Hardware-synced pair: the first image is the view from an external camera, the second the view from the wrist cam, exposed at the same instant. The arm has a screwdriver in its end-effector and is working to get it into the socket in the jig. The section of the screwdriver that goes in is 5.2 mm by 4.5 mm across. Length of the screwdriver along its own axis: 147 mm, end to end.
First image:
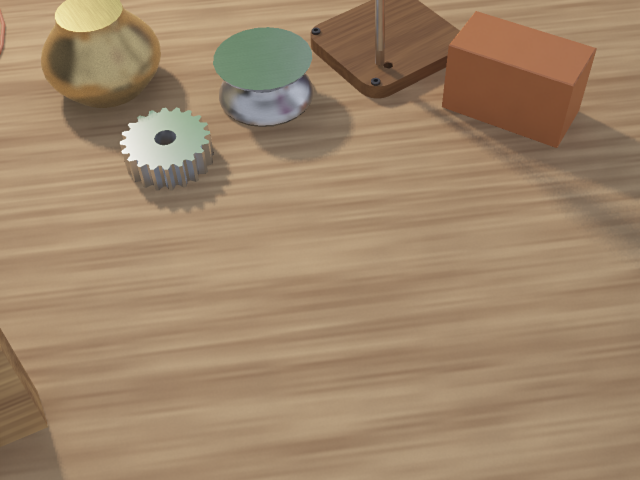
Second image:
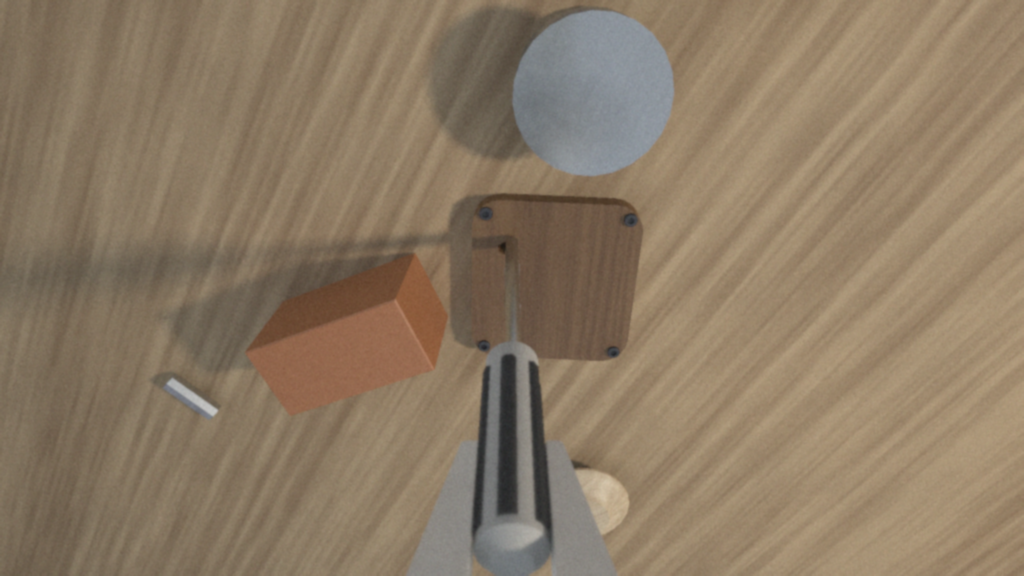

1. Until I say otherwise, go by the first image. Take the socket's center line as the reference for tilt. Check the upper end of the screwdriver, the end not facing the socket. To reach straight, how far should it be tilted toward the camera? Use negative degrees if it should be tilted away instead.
2°

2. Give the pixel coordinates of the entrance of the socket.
[388, 64]

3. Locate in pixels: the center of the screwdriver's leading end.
[379, 63]

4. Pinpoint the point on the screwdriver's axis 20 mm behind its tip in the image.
[379, 32]

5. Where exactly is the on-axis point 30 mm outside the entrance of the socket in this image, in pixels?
[390, 18]

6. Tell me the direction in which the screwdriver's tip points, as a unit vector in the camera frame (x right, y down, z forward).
[0.05, 0.65, 0.75]

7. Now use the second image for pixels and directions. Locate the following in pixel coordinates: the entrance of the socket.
[505, 248]

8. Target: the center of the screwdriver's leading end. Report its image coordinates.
[512, 241]

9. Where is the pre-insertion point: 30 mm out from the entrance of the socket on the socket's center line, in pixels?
[501, 283]

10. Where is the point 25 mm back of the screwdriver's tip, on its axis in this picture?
[512, 269]

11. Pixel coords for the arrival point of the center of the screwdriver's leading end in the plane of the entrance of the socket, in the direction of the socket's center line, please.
[512, 240]

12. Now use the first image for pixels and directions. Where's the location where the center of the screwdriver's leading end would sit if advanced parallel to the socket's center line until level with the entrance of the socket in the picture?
[379, 65]

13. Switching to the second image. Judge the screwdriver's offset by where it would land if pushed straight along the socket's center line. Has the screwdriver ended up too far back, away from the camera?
No

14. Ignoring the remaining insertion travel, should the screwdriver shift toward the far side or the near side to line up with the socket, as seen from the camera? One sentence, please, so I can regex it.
It should shift toward the far side.
